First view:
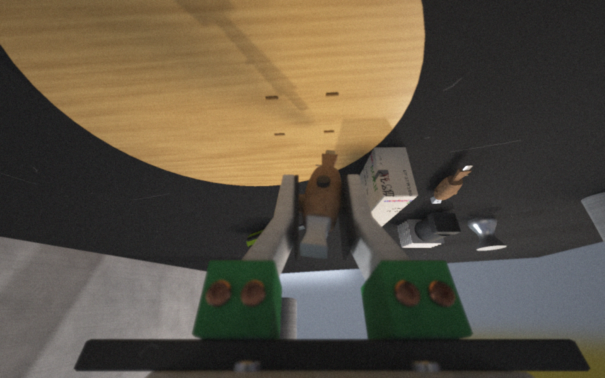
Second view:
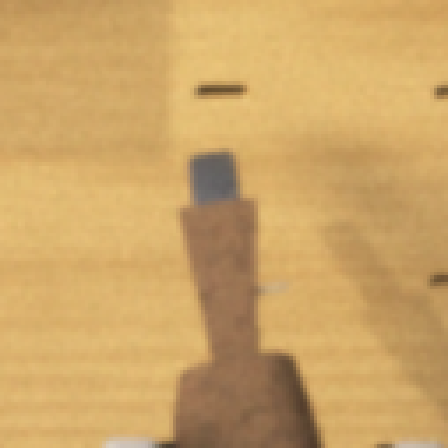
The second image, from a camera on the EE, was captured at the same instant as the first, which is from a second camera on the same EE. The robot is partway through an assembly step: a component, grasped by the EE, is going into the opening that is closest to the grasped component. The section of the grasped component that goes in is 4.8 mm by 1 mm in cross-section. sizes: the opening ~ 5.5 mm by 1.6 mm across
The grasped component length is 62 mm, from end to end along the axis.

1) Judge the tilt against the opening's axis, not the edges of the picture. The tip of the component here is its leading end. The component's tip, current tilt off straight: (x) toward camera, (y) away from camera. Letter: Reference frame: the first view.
y
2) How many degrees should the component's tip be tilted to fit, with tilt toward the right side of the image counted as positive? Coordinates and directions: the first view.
-7°
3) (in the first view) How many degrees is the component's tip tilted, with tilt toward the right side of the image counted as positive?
7°
